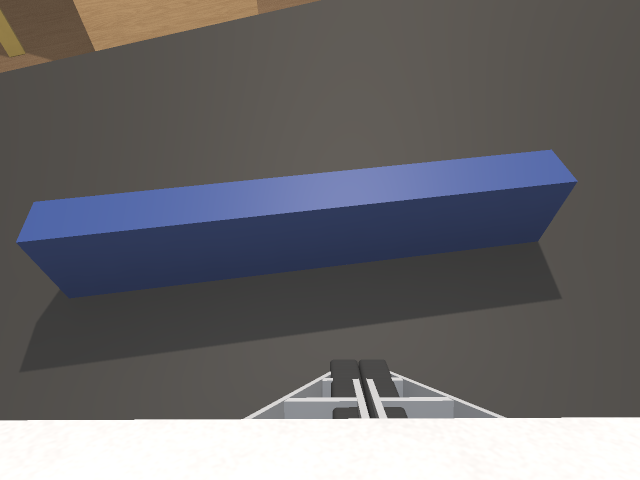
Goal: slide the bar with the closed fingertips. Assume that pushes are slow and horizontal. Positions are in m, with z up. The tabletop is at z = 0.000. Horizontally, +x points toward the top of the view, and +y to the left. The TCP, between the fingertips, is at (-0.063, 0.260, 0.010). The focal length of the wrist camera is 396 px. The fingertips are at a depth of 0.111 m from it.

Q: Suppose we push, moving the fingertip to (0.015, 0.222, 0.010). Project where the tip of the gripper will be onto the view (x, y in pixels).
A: (439, 188)

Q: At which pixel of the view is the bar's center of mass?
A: (311, 223)

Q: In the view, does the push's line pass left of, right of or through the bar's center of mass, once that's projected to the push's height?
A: Right of it

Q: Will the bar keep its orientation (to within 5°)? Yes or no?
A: No
